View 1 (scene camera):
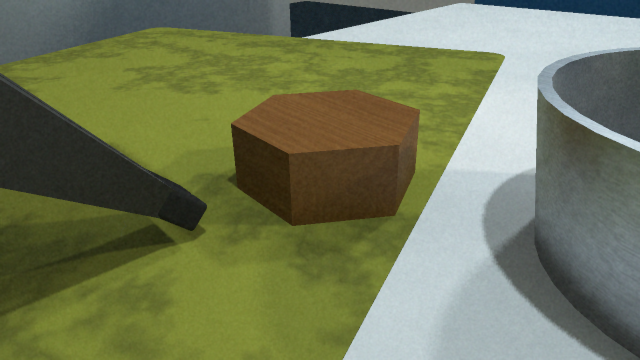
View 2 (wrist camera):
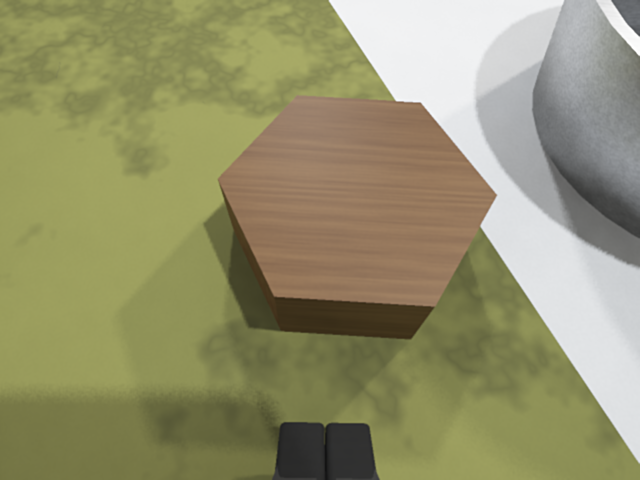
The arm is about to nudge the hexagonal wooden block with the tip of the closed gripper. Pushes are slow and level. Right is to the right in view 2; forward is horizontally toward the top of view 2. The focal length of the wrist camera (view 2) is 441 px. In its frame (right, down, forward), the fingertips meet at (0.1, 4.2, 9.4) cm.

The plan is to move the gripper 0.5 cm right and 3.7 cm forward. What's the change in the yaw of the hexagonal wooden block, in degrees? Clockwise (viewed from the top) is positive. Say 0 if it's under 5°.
0
